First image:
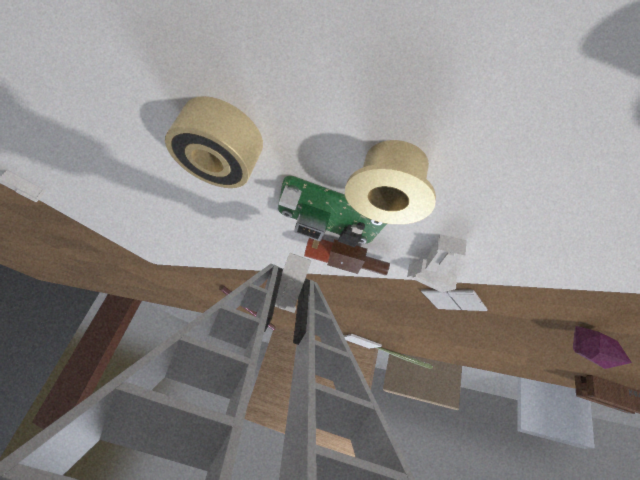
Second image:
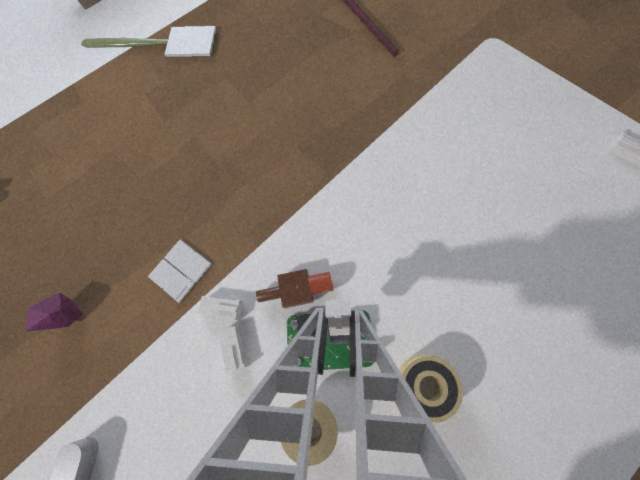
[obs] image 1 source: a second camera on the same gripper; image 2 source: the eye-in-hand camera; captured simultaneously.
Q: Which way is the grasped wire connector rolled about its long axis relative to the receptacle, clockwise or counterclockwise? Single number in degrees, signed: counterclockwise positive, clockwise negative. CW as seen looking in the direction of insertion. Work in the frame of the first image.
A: -2
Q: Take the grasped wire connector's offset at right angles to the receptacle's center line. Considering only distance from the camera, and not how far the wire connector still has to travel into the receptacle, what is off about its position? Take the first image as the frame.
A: It is too far from the camera
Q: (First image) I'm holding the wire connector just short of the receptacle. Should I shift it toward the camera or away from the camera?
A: I should shift it toward the camera.
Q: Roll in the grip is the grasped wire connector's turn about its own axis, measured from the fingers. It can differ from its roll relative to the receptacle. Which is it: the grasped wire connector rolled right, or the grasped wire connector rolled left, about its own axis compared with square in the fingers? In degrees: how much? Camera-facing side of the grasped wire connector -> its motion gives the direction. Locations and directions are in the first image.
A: left, 5 degrees
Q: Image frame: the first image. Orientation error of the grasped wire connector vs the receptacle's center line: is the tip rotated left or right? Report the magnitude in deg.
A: right, 2 degrees
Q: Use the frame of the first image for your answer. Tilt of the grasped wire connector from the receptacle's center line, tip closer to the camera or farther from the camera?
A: closer
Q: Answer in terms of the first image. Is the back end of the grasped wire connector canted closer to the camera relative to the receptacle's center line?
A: no
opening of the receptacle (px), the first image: [308, 232]
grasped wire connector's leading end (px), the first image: [300, 256]
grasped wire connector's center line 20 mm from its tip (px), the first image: [285, 297]
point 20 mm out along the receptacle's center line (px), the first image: [296, 270]
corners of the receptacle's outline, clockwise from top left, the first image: [299, 225], [321, 232], [317, 239], [296, 232]
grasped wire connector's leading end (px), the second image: [339, 328]
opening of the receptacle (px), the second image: [340, 333]
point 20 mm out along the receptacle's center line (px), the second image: [339, 331]
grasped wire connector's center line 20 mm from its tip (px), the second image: [338, 311]
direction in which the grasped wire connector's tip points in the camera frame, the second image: [0.08, 0.62, 0.78]
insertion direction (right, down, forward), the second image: [0.08, 0.30, 0.95]
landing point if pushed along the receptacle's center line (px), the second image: [340, 329]
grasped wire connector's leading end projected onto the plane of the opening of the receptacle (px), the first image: [307, 234]
